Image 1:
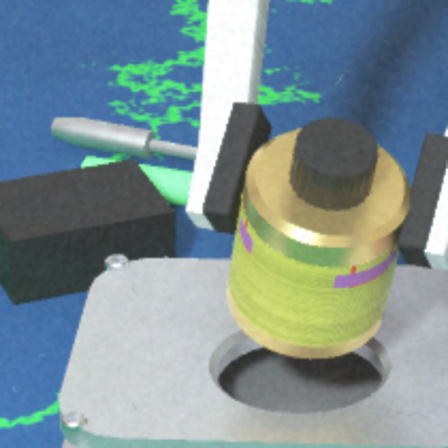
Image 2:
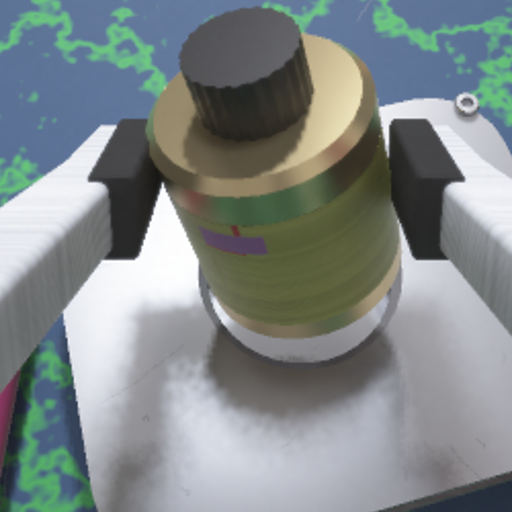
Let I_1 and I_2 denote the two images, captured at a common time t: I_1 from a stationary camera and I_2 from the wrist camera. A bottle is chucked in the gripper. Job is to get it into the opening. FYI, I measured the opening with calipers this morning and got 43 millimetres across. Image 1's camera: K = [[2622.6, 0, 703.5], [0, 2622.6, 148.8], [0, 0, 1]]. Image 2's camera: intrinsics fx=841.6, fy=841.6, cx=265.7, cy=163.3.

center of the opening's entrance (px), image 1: (300, 364)
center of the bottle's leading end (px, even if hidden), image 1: (305, 303)
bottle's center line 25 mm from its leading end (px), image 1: (318, 237)
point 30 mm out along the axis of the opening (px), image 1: (301, 263)
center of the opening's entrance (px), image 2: (299, 268)
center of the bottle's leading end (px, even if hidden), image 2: (305, 259)
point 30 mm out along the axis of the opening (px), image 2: (305, 210)
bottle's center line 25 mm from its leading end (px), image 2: (280, 180)
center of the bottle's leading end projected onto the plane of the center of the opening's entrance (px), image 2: (302, 286)
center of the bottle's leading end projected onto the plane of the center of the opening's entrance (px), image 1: (304, 355)
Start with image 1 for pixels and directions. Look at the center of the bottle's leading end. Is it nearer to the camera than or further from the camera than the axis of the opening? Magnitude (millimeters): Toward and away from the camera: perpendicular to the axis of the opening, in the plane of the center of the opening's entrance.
4.4 mm further
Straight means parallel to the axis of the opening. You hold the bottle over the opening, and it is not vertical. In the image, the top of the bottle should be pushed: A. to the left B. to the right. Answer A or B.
A
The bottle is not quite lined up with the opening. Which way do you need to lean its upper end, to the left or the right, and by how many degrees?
To the left, 7°
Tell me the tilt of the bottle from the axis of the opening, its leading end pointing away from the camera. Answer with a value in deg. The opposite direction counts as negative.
18
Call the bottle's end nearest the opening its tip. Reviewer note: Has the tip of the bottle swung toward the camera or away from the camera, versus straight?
The tip has swung 18° away from the camera.
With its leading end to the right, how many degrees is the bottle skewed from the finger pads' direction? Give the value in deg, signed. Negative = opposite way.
-13
